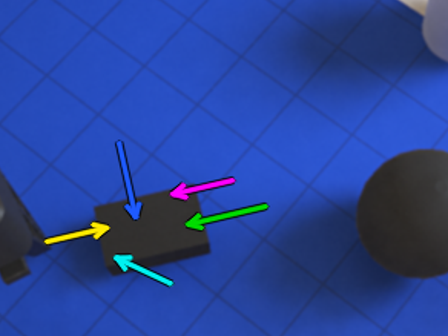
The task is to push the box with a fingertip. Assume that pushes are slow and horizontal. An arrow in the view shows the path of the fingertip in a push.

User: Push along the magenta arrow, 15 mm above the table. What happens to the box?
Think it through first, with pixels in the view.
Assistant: The push goes from (232, 180) to (172, 194).
In the view, it goes mostly left.
The center of mass is at (153, 230).
The push's line passes above the center of mass.
Pushing left, above the center of mass, turns it counterclockwise.
Answer: It slides, and turns counterclockwise by about 15° (seen from above).
